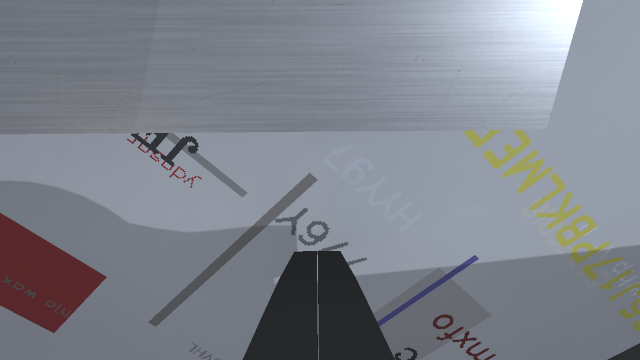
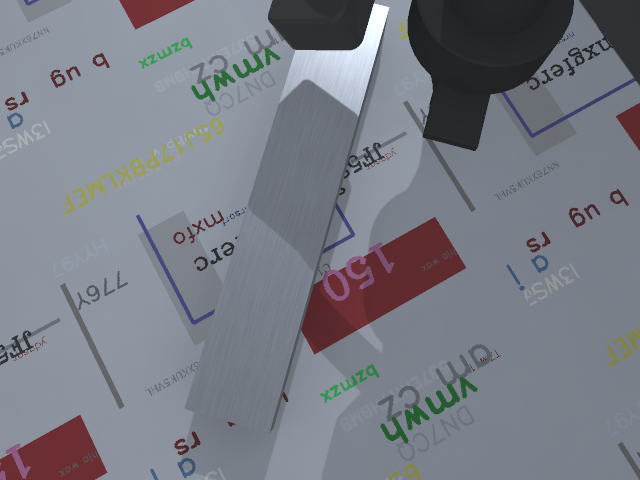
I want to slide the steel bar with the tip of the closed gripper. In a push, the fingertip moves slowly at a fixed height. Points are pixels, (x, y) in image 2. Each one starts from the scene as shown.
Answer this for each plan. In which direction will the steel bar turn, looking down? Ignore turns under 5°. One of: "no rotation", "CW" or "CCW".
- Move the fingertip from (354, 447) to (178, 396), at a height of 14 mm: CW
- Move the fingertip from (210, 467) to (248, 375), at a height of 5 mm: no rotation
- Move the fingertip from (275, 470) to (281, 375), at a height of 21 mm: no rotation
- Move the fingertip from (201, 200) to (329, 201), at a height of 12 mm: no rotation
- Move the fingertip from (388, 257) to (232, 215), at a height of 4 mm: CW
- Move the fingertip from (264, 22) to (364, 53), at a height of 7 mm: CW
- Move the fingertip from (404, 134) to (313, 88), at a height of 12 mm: CCW
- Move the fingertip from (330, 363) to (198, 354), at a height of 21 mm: CW
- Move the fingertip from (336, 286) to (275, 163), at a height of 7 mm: no rotation
